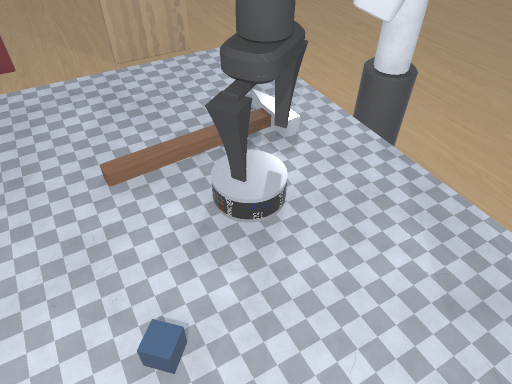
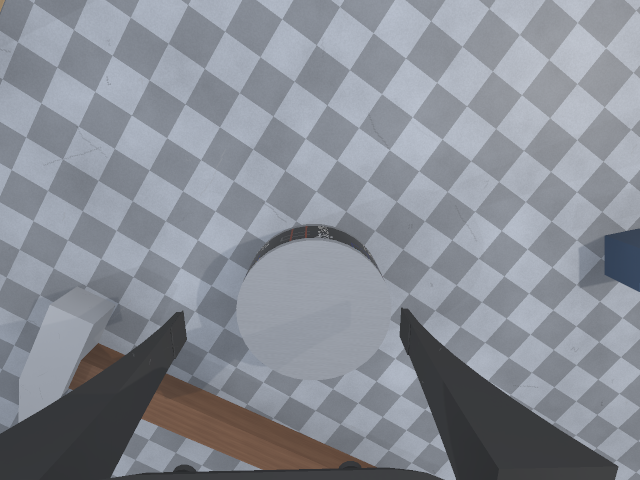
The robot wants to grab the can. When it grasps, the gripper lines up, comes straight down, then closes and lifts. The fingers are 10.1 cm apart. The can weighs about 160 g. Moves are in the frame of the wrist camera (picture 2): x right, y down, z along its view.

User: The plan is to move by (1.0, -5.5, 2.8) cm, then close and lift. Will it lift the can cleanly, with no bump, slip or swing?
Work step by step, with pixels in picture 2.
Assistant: Open fingertips: (221, 212) and (407, 211)
Their height above the table: 2.0 cm
Way in: clear.
Between the pads: nothing. They close 0.4 cm to the side of it.
Answer: No.

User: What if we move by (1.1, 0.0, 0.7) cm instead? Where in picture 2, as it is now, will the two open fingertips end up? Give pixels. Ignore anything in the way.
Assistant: (212, 321) and (418, 318)

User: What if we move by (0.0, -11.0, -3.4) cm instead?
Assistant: (153, 54) and (419, 53)

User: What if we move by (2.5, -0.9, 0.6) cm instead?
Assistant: (242, 304) and (449, 301)
